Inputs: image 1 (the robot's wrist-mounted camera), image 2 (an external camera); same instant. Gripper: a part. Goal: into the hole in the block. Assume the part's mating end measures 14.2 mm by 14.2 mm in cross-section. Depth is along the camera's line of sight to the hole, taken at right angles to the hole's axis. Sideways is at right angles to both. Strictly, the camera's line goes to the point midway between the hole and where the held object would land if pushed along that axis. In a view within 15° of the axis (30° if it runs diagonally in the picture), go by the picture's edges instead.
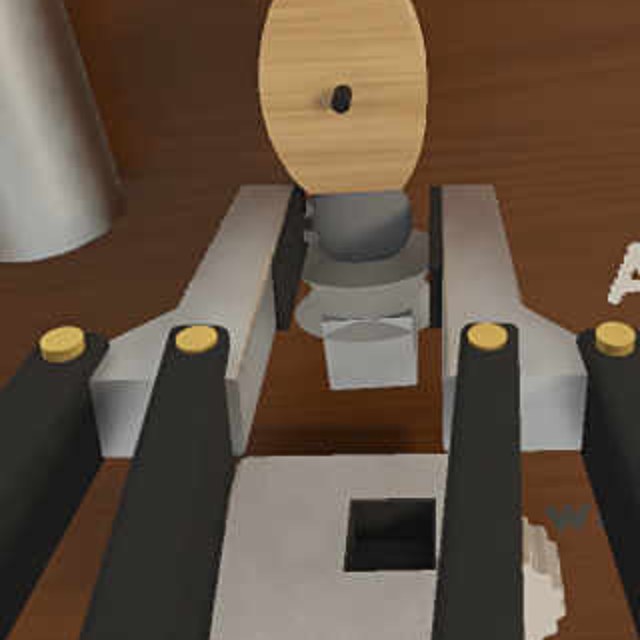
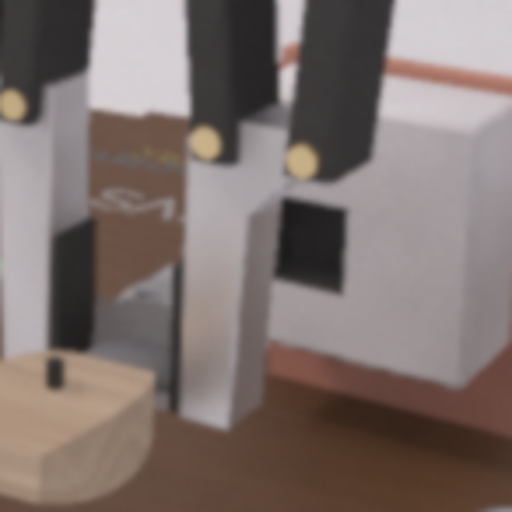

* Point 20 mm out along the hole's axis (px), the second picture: [255, 274]
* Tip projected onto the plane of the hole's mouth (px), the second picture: [314, 245]
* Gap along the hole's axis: 4.06 cm
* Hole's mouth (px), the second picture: [304, 243]
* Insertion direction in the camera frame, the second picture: [0.53, -0.13, 0.84]
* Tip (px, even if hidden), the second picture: [209, 312]
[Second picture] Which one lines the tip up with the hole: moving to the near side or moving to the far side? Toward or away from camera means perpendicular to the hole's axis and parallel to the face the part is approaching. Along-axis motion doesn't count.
Far side
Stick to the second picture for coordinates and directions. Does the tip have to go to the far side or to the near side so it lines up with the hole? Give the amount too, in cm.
0.16 cm to the far side
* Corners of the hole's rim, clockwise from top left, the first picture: [352, 501], [433, 499], [433, 567], [346, 569]
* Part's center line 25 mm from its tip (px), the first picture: [363, 236]
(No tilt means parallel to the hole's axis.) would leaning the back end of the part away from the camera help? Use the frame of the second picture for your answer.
yes
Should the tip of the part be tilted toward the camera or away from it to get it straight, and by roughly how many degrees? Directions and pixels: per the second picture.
Toward the camera, 3°
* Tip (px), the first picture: [376, 360]
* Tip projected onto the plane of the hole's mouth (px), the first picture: [380, 533]
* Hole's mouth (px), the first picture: [391, 533]
